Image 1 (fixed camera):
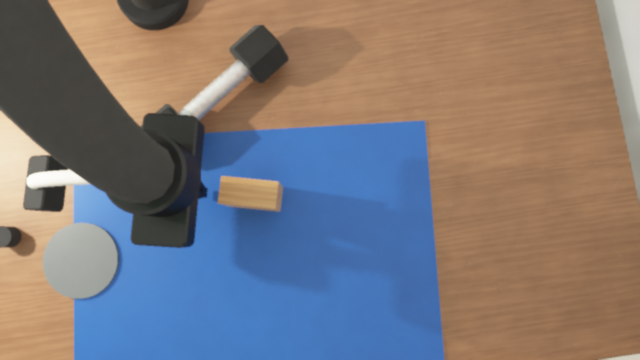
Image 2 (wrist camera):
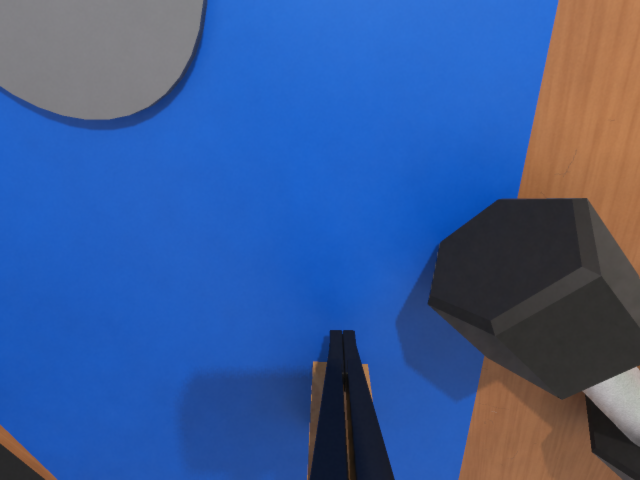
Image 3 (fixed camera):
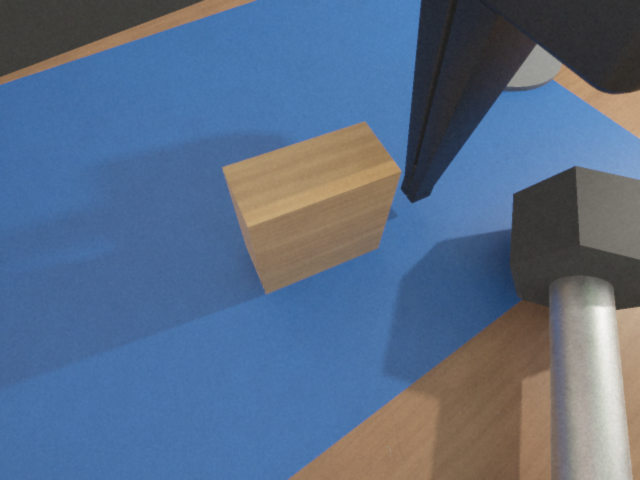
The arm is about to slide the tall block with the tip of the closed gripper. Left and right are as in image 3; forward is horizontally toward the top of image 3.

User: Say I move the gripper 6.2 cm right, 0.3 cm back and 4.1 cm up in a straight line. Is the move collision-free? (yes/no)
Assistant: yes
